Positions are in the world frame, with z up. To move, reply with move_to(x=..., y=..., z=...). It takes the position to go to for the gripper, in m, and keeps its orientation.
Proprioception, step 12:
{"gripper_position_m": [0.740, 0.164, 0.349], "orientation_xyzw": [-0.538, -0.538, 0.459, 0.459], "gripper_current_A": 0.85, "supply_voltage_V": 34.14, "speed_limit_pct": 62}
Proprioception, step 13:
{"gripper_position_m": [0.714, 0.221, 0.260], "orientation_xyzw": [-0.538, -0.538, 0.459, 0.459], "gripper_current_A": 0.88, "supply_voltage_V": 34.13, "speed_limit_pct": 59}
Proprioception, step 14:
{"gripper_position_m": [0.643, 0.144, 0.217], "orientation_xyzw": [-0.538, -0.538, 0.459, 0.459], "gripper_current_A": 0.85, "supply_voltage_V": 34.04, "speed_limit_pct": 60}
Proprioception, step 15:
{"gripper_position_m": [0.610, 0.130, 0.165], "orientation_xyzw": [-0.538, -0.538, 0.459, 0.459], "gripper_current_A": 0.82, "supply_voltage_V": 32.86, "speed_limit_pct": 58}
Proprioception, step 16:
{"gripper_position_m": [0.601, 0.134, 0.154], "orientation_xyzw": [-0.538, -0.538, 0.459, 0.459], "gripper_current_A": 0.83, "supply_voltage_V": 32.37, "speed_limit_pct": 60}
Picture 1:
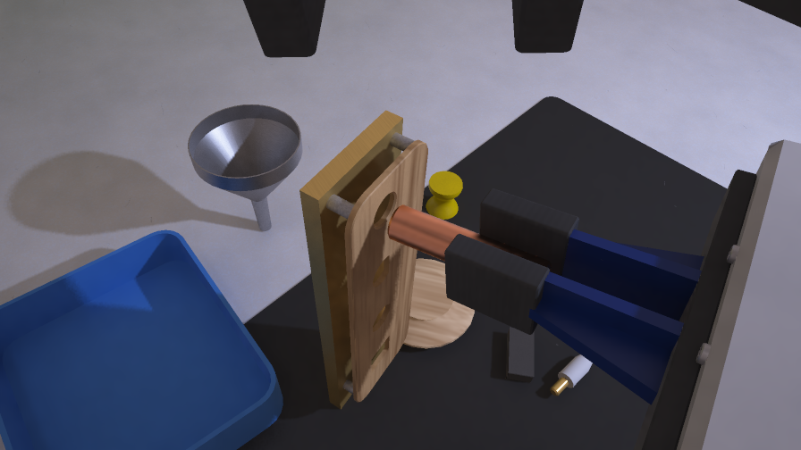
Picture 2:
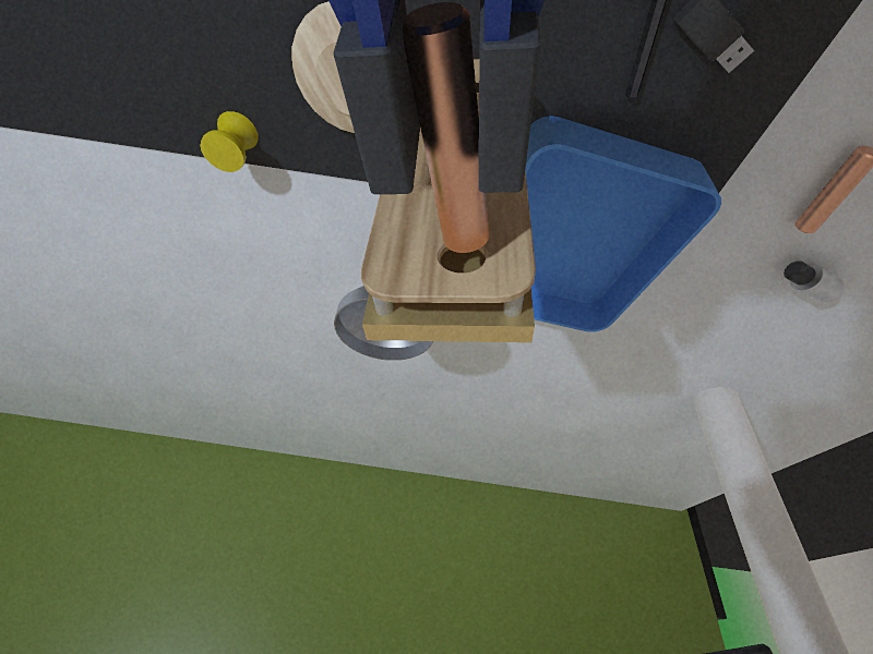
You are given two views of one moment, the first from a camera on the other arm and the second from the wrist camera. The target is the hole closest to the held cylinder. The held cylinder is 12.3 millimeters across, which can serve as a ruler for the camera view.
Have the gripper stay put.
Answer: move_to(x=0.601, y=0.134, z=0.154)
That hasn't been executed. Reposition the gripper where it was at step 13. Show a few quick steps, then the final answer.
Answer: Now at [0.601, 0.134, 0.154]
Move by [0.113, 0.087, 0.106]
x: 0.601 + 0.113 = 0.714
y: 0.134 + 0.087 = 0.221
z: 0.154 + 0.106 = 0.260
Answer: move_to(x=0.714, y=0.221, z=0.260)
